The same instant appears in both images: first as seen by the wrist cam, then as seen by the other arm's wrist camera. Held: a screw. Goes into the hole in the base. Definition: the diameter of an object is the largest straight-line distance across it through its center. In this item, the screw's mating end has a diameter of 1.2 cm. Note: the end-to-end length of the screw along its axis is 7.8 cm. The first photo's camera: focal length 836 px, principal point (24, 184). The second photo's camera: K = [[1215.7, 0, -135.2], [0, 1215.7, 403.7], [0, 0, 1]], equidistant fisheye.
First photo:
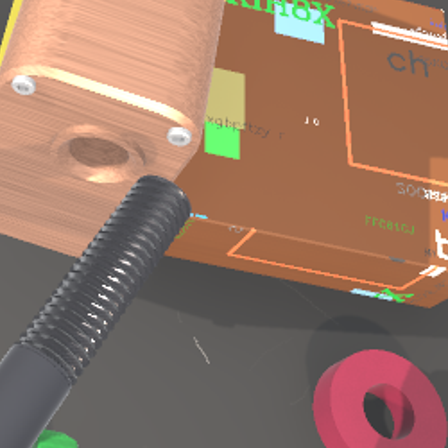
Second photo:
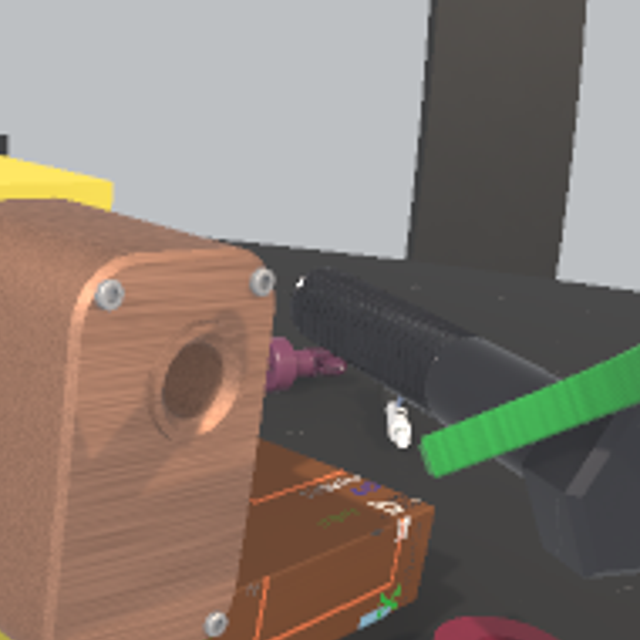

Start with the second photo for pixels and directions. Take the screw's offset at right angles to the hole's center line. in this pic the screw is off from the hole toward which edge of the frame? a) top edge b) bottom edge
a
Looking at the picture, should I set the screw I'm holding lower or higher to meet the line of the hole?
lower
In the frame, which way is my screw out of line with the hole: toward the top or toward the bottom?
top
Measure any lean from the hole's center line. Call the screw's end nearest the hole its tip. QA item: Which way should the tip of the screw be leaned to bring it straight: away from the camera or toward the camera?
The tip should be leaned 20.0° toward the camera.
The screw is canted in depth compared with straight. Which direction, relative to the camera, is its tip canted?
Away from the camera
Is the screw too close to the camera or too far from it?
Too far
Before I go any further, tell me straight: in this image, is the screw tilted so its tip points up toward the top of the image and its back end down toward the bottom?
Yes
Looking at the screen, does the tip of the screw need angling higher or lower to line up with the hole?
Lower
